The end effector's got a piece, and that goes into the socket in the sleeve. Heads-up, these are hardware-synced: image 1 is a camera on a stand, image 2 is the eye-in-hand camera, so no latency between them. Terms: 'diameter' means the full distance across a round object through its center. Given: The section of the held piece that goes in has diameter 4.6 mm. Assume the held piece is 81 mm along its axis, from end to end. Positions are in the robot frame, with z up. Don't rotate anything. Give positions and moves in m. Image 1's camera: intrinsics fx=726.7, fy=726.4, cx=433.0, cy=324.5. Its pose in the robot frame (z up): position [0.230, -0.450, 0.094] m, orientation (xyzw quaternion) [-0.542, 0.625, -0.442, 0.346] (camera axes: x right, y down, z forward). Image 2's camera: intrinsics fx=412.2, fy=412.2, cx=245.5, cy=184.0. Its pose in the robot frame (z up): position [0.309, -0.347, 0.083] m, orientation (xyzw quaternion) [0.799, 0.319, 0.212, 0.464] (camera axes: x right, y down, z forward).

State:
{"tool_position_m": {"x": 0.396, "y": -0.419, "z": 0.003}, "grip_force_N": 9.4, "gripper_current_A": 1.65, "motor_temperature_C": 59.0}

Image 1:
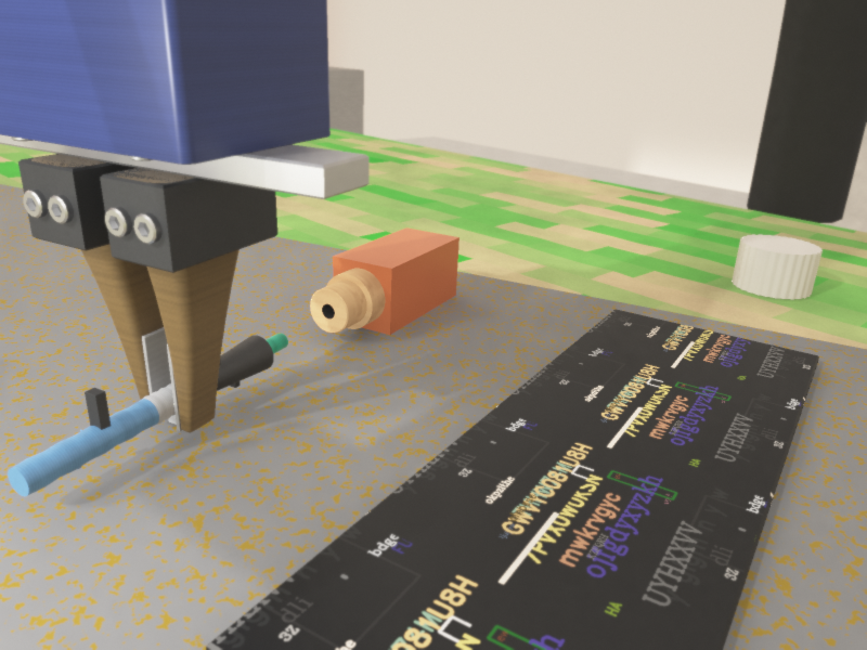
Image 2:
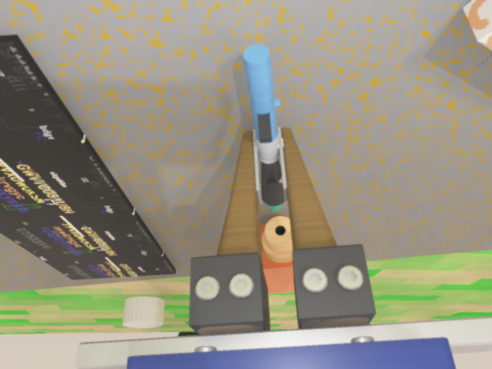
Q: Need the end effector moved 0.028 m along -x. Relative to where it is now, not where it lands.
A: {"x": -0.028, "y": 0.000, "z": 0.000}
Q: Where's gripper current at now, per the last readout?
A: 1.65 A
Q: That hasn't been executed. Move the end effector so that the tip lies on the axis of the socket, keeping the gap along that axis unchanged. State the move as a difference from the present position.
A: {"x": 0.001, "y": 0.001, "z": 0.001}
